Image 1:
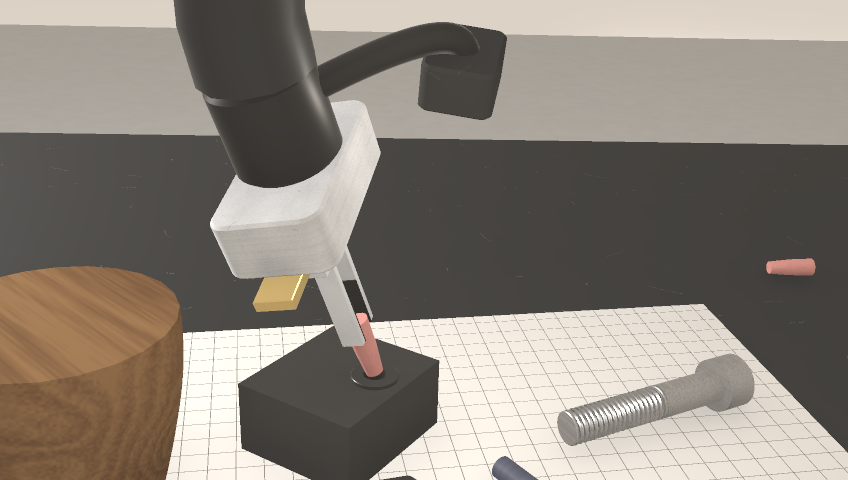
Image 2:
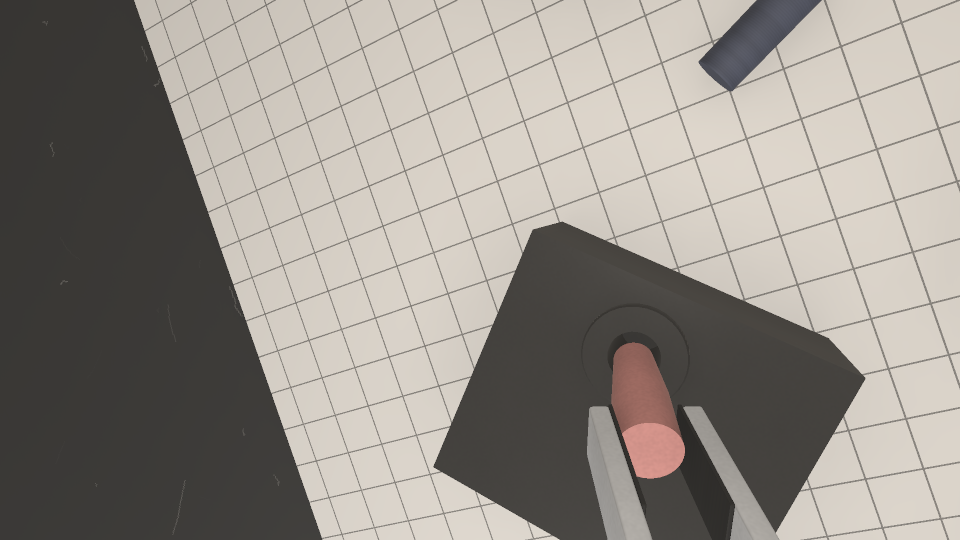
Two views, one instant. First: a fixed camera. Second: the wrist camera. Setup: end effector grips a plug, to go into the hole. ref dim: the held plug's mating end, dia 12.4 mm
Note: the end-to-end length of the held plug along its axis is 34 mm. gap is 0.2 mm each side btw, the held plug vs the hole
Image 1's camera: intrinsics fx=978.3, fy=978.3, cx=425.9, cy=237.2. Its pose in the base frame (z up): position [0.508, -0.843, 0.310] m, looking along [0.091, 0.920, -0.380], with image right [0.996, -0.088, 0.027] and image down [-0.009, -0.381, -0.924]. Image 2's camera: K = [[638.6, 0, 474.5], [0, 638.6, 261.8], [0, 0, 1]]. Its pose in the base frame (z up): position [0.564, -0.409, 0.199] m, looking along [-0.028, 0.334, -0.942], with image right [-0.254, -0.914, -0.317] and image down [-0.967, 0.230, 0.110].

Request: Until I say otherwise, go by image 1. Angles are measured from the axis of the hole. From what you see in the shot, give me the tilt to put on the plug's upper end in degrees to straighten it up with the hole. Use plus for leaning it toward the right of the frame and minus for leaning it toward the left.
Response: 17°
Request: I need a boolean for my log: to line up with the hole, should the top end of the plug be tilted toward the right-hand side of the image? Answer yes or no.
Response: yes
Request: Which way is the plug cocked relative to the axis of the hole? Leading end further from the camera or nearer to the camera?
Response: Further
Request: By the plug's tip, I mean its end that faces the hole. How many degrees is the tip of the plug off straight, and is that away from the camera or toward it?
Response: 7°, away from the camera
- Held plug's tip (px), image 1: [374, 371]
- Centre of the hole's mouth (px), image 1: [374, 373]
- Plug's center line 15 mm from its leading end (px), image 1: [366, 349]
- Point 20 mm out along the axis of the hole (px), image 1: [375, 340]
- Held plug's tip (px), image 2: [633, 359]
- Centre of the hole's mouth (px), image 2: [633, 357]
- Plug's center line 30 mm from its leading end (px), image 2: [647, 437]
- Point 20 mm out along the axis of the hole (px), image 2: [626, 380]
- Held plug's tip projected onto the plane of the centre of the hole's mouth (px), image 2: [633, 357]
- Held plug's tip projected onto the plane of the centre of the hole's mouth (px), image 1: [374, 373]
